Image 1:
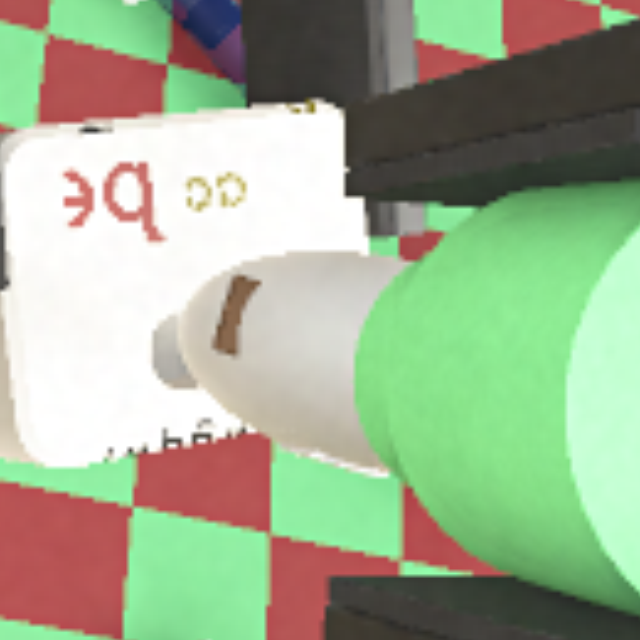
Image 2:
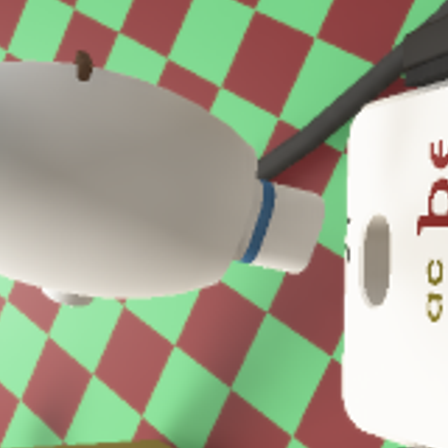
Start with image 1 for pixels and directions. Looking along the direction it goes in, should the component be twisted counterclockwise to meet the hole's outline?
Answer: Yes.
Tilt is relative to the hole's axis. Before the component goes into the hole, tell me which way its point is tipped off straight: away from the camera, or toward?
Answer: Away
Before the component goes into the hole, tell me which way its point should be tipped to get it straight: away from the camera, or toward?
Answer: Toward
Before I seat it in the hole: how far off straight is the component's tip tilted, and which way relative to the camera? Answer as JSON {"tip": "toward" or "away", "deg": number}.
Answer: {"tip": "away", "deg": 10}
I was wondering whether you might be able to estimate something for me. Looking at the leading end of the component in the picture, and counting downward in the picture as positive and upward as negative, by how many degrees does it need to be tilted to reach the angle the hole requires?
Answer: +2°
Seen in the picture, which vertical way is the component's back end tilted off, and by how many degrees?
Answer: Down, 2°
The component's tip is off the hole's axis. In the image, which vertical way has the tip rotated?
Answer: Up
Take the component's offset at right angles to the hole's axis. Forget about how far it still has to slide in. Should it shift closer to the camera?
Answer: No
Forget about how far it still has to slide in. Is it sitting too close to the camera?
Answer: Yes
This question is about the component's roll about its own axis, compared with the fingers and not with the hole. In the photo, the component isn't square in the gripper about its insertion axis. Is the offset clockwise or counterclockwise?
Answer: Clockwise
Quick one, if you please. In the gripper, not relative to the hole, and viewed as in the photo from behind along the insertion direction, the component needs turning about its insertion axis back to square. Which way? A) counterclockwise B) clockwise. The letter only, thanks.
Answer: A
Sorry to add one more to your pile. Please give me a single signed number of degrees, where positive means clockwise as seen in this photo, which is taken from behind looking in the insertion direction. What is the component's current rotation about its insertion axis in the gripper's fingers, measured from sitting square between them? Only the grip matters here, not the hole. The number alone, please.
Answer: 14
